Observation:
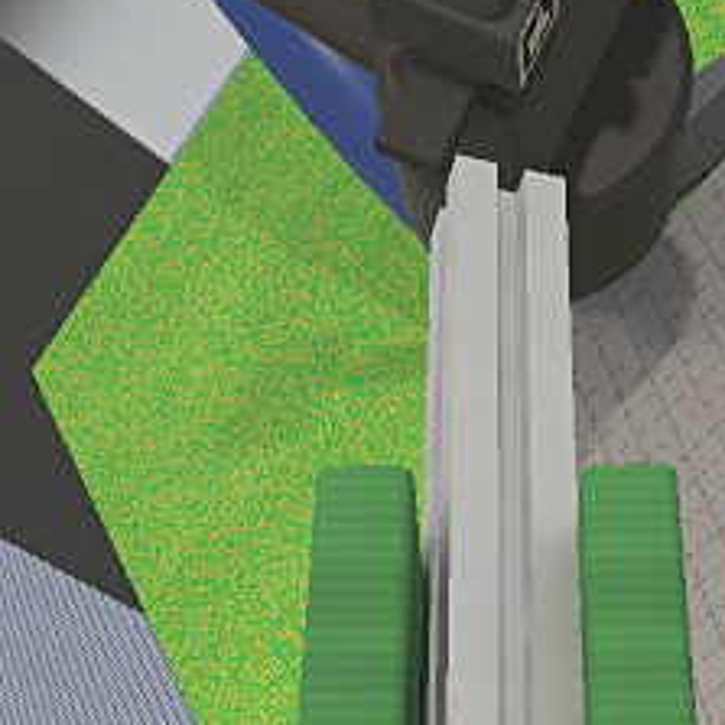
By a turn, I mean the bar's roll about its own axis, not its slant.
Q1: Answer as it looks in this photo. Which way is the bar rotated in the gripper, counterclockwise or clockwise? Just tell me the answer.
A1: Clockwise

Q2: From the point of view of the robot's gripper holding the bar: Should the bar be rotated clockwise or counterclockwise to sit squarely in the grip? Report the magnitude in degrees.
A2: 15.9 degrees counterclockwise
